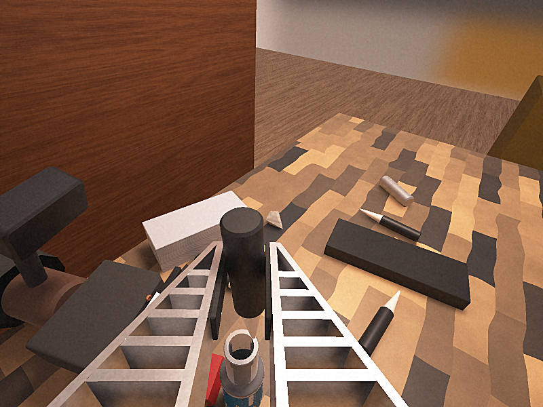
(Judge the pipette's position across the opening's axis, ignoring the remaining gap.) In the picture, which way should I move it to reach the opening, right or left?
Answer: left
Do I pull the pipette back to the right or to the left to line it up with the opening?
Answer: left
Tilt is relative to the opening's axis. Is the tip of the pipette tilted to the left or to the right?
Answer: The tip is tilted to the right.
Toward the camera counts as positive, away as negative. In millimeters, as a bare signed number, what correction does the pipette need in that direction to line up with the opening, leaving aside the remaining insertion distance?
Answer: -3.7
